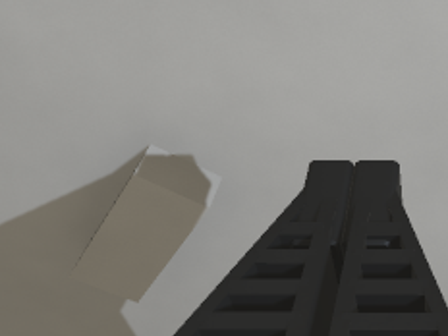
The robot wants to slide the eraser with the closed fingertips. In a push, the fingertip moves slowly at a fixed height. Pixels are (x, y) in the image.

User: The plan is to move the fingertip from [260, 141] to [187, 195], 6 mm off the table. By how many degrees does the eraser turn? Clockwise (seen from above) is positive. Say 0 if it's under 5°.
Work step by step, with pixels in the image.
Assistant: In the image, it goes mostly left.
The center of mass is at [143, 228].
The push's line passes through the center of mass.
Pushing left, through the center of mass, slides it with almost no turn.
Answer: 0
